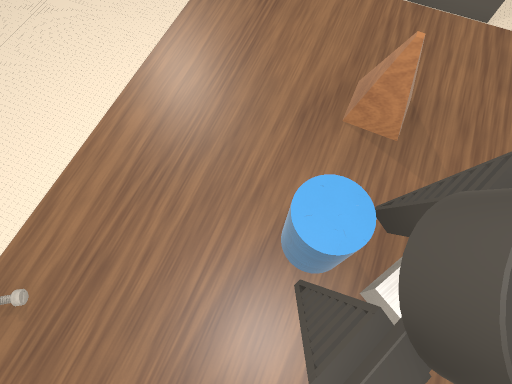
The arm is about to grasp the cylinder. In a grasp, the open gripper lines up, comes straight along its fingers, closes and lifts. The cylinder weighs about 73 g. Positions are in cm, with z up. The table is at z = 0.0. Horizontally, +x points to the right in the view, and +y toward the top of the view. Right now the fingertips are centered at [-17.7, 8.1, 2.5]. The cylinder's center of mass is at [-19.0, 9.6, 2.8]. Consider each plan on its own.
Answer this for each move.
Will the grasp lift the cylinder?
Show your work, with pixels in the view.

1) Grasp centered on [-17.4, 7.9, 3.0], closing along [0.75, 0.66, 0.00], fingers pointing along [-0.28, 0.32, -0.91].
Open fingertips: [316, 295] and [387, 223]
Their height above the table: 3.0 cm
Way in: clear.
The fingers overlap it by 1.3 cm from their tips.
They meet a corner or a slope.
That's too steep for friction to hold.
Answer: No.

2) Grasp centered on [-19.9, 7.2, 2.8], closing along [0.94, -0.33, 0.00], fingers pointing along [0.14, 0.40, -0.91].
Open fingertips: [258, 252] and [362, 289]
Their height above the table: 2.8 cm
Way in: clear.
The fingers overlap it by 0.9 cm from their tips.
They meet a corner or a slope.
That's too steep for friction to hold.
Answer: No.

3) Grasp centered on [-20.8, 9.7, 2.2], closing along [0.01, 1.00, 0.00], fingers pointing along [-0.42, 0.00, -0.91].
Open fingertips: [292, 281] and [288, 184]
Their height above the table: 2.2 cm
Way in: clear.
The fingers overlap it by 4.2 cm from their tips.
Width at the pads: 4.2 cm
Once gripped, the pads press on it head-on.
Weight: about 73 g
Center of mass: [321, 228]
The pads can hold that.
Answer: Yes.

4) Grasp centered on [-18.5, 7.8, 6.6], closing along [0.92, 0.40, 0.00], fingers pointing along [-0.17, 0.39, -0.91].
Open fingertips: [294, 270] and [409, 218]
Their height above the table: 6.6 cm
Way in: clear.
Between the pads: nothing. They close 0.8 cm short of it.
Answer: No.

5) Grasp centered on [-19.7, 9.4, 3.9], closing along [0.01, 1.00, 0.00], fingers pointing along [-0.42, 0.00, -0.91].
Open fingertips: [318, 283] and [311, 177]
Their height above the table: 3.9 cm
Way in: clear.
The fingers overlap it by 2.4 cm from their tips.
Width at the pads: 4.2 cm
Once gripped, the pads press on it head-on.
Weight: about 73 g
Center of mass: [321, 228]
The pads can hold that.
Answer: Yes.

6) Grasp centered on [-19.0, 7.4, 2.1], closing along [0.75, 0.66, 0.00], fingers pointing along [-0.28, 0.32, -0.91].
Open fingertips: [286, 306] and [358, 236]
Their height above the table: 2.1 cm
Way in: a finger hits the cylinder at [362, 226].
Answer: No.
